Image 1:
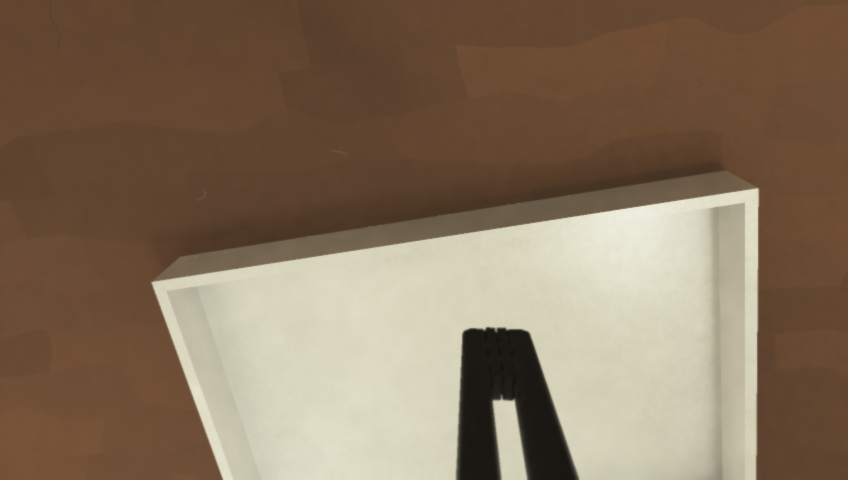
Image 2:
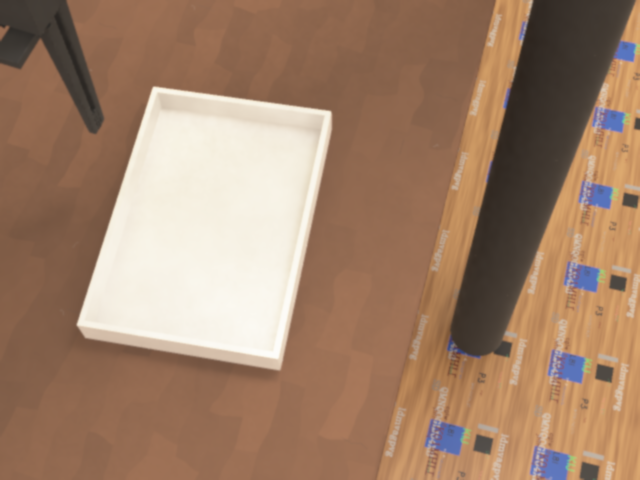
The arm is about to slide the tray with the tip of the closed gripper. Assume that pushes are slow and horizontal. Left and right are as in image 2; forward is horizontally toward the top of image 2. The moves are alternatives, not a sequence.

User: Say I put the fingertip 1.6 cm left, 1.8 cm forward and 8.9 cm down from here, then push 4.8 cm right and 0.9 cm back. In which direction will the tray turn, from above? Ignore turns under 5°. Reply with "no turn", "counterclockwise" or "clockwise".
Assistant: clockwise

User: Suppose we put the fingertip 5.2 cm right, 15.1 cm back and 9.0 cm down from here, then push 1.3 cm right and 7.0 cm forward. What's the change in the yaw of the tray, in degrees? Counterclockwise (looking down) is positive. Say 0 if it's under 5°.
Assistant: 0

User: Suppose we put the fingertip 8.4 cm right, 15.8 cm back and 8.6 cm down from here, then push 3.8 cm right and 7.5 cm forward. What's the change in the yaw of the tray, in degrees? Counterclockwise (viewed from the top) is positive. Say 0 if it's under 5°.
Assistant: 20
